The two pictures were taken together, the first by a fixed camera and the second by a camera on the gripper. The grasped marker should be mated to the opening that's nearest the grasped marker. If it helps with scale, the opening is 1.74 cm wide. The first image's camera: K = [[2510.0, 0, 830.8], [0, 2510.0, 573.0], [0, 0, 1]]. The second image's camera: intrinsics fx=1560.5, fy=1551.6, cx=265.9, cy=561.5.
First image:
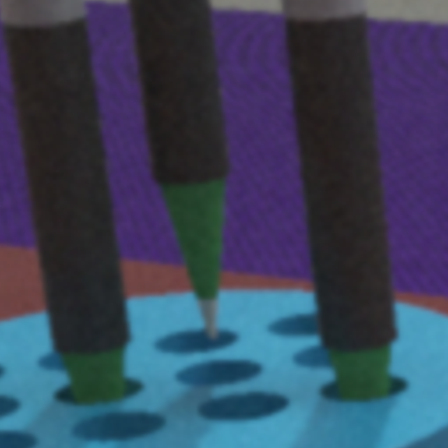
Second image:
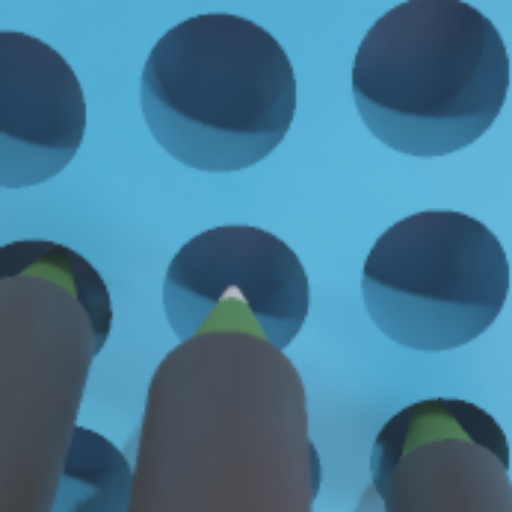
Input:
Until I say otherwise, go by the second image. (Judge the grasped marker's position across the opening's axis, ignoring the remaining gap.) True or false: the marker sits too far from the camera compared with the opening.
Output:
False
